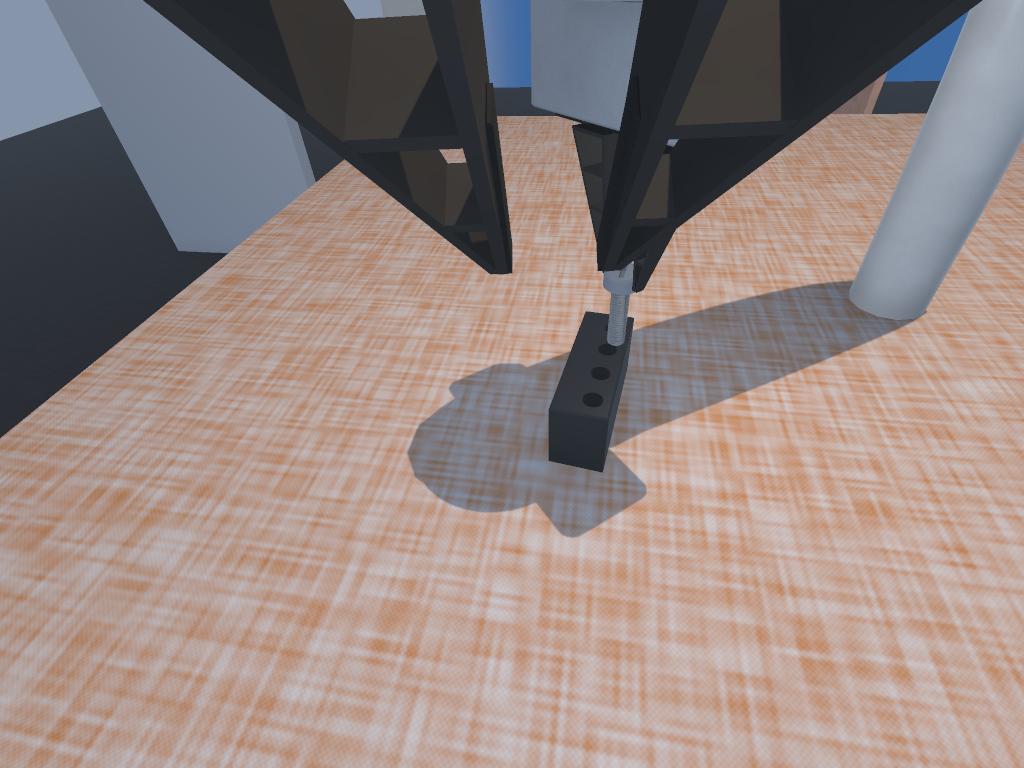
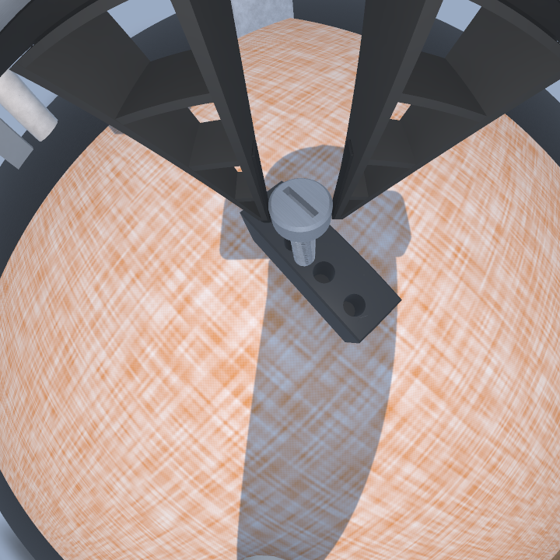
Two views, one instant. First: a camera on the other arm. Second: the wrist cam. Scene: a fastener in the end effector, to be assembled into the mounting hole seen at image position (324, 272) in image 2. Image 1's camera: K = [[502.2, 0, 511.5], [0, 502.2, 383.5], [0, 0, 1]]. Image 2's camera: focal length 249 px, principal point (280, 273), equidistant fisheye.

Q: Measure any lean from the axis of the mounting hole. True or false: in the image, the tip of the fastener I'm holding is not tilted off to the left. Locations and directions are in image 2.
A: True
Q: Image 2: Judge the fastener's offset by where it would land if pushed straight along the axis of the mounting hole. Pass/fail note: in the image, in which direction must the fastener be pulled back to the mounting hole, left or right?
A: Right
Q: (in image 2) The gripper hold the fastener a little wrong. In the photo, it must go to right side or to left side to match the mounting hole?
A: Right side
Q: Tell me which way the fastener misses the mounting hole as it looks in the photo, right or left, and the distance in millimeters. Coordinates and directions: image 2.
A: Left, 10.6 millimeters
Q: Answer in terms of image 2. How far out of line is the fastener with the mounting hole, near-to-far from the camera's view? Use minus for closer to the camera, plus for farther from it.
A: +1.9 mm
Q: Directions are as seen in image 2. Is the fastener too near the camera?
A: No
